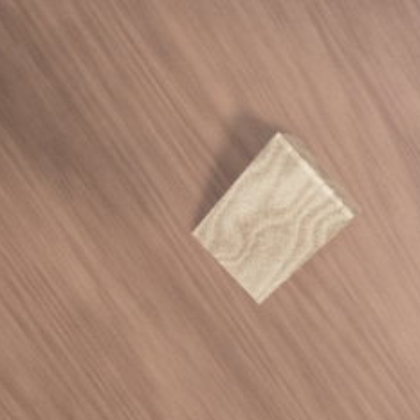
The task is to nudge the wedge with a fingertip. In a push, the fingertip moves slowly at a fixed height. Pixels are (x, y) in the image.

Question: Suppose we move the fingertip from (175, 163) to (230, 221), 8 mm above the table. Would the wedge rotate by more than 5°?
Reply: Yes
